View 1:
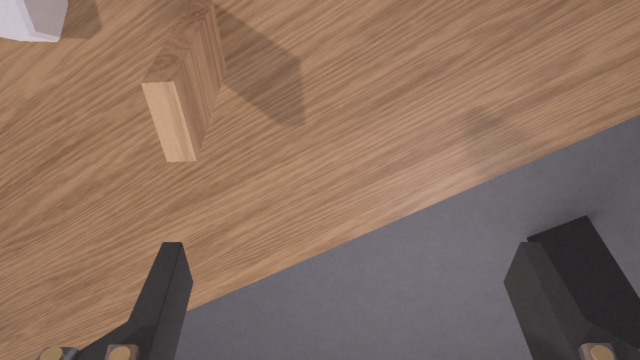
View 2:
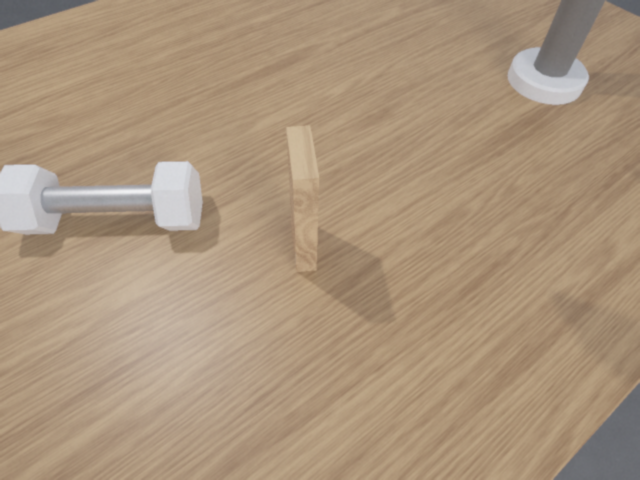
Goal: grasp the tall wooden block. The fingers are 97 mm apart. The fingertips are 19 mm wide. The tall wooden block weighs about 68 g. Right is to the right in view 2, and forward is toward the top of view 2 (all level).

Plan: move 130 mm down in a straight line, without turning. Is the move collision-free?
Yes
